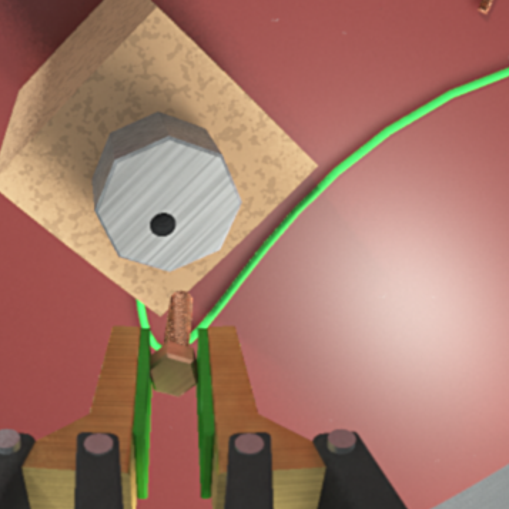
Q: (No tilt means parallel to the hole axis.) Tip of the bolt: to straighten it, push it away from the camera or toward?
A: Toward
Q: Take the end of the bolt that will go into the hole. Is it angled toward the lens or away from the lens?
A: Away from the lens
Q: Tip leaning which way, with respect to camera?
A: Away from the camera.
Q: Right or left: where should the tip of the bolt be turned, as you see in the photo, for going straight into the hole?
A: left
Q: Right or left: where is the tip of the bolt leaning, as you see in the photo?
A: right
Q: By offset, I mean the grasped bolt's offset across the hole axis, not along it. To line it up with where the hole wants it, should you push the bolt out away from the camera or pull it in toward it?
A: Pull in
